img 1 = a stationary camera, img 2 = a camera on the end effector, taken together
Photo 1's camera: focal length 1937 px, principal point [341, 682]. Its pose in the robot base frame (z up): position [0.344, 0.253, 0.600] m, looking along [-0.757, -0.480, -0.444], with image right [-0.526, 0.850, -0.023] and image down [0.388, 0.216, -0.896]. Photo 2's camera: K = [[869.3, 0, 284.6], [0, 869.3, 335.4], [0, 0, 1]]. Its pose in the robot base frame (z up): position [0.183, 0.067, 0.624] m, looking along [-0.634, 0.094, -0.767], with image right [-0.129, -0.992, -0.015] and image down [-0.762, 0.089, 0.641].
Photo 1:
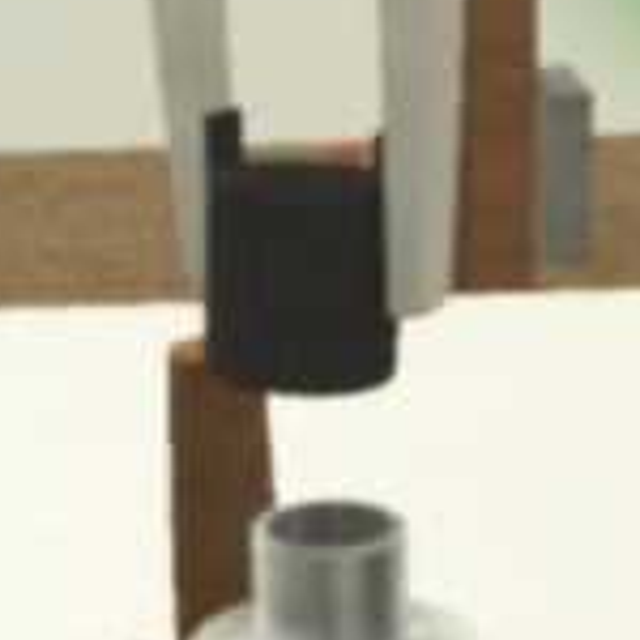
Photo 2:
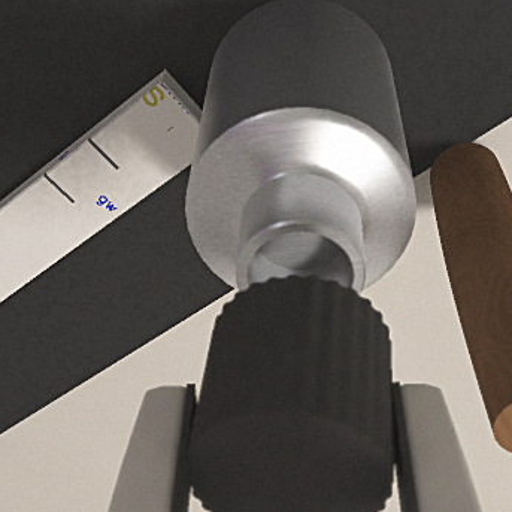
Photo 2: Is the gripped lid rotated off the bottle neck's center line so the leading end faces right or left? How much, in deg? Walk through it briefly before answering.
Leading end at [301, 345]
30 mm back along its center line: [289, 474]
If it were straight, that would be at [301, 469]
The difference has a component of 12.0 px left
At about 6.36 px/mm, that's 12.0 / 6.36 = 1.9 mm
Its back end leans asin(1.9 / 30) = 4° that way, so its leading end points right
Final answer: right, 4°
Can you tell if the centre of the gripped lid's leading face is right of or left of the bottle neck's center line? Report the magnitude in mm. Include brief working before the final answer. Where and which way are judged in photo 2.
Leading end at [301, 345], bottle neck at [300, 276]
Gap along the axis ≈ 30.5 mm
Pushed straight on, it lands at [301, 250]
Its miss has a component of 0.7 px right
Scale that way ≈ 4.71 px/mm
Offset = 0.7 / 4.71 = 0.1 mm
Final answer: right, 0.1 mm
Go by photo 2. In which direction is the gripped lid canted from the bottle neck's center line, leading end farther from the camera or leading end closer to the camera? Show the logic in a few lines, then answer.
If it were straight, the gripped lid would be seen about 40° from end-on
It's seen about 43° from end-on
Its back end leans 43 - 40 = 3° farther from the camera, so its leading end points closer to the camera
Final answer: closer
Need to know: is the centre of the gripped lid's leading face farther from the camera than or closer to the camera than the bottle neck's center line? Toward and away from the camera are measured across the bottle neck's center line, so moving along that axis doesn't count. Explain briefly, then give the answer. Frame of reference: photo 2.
Photo 2: leading end at [301, 345], bottle neck at [300, 276]
Photo 1: leading end at [300, 367], bottle neck at [330, 524]
Let g be the gap along the axis, d the offset away from photo 2's camera, and s the offset to the right in photo 2
s ≈ 0.2 mm
In photo 2 it looks 12.4 mm out along the axis: 0.59 g + 0.81 d = 12.4
In photo 1 it looks 26.4 mm out along the axis: 0.93 g + 0.29 d + 0.23 s = 26.4
Solving: g = 30.5 mm, d = -6.9 mm
Final answer: closer
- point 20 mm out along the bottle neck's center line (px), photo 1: [327, 416]
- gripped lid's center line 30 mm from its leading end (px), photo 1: [308, 188]
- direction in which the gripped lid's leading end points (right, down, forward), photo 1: [-0.05, 0.89, 0.45]
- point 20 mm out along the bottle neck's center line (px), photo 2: [300, 336]
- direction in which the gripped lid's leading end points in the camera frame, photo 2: [0.08, -0.67, 0.74]
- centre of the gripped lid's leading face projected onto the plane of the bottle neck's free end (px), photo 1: [305, 535]
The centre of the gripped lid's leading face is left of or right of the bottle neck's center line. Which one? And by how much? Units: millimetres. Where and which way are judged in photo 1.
left, 4.4 mm
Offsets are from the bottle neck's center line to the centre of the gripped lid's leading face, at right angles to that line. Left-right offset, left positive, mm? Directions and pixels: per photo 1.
4.4 mm
